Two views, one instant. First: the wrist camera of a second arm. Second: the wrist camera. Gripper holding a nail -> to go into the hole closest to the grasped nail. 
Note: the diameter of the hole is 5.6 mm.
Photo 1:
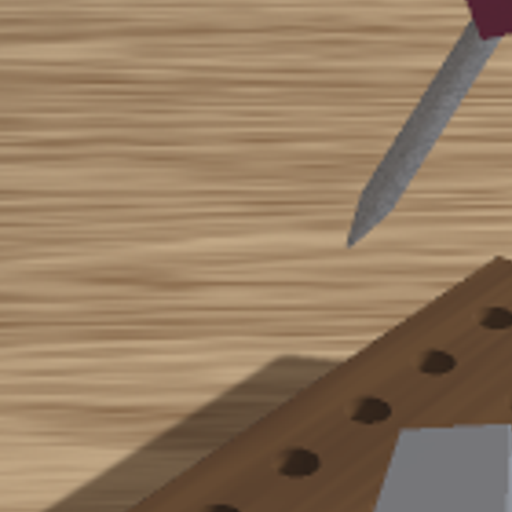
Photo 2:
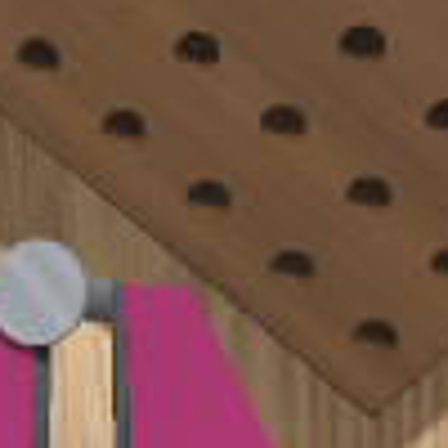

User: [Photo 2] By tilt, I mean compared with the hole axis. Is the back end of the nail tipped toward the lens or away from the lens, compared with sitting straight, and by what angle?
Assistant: Toward the lens, 29°
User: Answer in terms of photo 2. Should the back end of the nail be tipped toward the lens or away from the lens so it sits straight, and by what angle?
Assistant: Away from the lens, 29°
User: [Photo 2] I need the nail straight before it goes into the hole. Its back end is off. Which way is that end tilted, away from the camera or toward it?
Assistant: Toward the camera.
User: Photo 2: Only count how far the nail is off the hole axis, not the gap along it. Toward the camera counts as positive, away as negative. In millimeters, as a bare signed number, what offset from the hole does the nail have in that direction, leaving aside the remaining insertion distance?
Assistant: -3.4
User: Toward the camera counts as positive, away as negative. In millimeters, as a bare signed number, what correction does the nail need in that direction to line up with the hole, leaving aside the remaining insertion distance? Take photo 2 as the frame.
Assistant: 3.4
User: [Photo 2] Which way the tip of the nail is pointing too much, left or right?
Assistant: It points too much to the right.
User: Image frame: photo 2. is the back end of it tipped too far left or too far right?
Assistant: left
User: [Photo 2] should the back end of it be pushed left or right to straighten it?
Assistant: right
